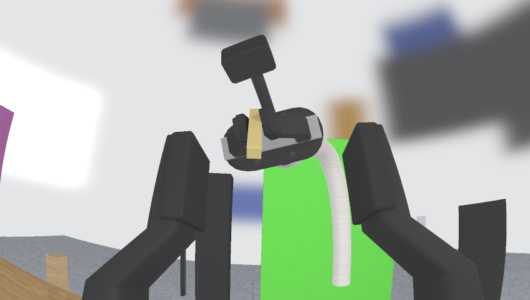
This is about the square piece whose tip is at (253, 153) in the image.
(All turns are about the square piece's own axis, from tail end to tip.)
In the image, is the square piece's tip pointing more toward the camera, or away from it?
Toward
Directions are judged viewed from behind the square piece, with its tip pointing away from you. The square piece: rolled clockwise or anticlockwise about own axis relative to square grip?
Anticlockwise
